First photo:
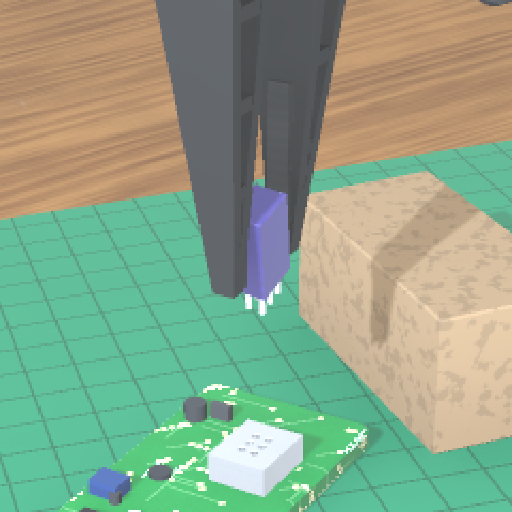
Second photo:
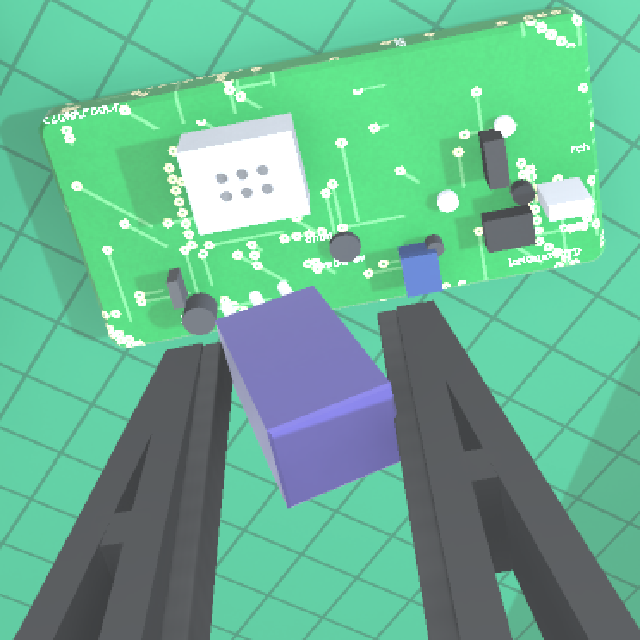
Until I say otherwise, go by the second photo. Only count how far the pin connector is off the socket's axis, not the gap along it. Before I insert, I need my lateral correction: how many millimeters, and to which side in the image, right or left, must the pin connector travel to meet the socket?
3.1 mm, left

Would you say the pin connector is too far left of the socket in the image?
No

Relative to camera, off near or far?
Near

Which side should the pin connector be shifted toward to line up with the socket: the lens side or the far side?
the far side

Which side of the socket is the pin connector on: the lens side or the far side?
the lens side

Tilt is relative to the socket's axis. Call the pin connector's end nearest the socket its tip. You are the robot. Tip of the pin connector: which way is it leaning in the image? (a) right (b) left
b

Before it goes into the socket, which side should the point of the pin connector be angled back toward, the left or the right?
It should be angled back toward the right.

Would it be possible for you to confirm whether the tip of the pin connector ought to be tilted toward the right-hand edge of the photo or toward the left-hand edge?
It ought to be tilted toward the right-hand edge.

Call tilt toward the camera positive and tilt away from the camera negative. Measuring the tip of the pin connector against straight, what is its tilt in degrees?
-13°

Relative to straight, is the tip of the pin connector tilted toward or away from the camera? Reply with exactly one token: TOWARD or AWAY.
AWAY

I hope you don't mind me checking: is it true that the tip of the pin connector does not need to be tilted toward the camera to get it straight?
No
